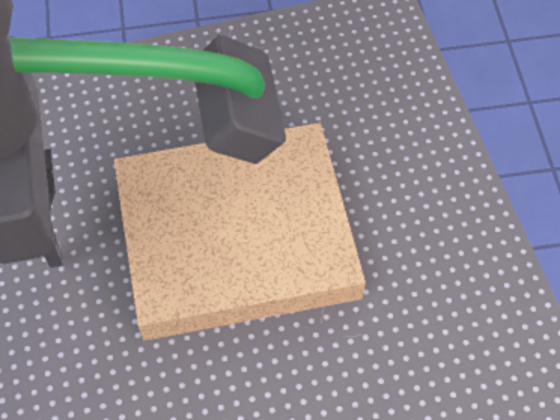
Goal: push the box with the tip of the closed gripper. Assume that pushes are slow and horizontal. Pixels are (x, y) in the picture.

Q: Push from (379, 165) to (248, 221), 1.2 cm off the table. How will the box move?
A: It slides along with almost no turn.
